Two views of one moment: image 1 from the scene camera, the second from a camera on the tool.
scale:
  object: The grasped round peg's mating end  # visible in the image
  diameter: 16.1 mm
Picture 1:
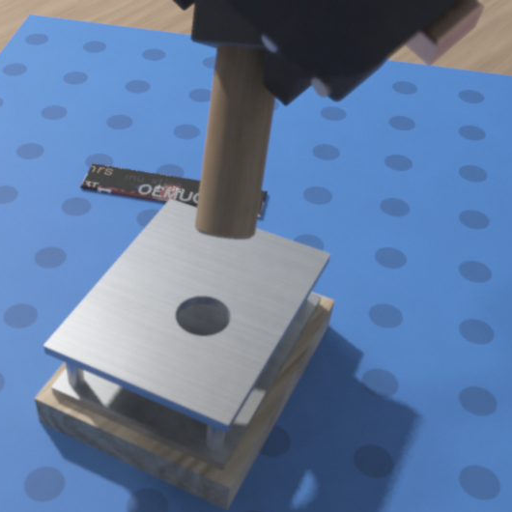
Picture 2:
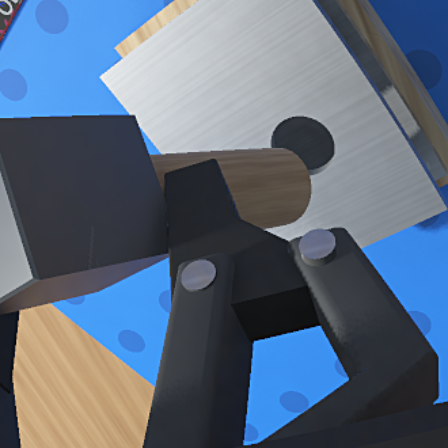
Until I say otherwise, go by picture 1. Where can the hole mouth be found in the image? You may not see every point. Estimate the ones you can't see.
(202, 315)
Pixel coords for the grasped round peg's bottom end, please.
(224, 234)
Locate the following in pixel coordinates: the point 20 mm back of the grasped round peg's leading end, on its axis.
(235, 156)
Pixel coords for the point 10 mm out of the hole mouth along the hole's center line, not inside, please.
(204, 291)
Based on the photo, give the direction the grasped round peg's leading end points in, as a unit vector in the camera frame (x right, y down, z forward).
[-0.11, 0.94, 0.33]
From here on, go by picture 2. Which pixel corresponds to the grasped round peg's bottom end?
(281, 186)
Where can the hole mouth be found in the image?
(302, 146)
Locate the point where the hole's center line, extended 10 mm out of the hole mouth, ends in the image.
(295, 164)
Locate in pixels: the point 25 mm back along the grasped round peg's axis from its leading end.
(202, 196)
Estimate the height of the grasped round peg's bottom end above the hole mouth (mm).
29.9
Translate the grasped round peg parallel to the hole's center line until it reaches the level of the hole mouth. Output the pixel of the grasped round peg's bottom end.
(306, 129)
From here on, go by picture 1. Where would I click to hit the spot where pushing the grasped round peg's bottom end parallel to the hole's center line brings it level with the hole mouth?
(218, 312)
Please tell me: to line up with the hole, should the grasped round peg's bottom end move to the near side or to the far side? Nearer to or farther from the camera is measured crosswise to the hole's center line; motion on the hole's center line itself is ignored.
near side
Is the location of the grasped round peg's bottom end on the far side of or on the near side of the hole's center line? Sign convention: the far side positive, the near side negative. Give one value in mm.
1.7
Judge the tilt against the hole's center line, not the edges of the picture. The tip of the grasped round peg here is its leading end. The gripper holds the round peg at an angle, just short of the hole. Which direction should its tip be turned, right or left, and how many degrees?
Right, 4 degrees
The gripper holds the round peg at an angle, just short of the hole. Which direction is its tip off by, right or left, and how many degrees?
Left, 4 degrees
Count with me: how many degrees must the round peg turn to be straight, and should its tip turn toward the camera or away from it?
31 degrees, away from the camera.
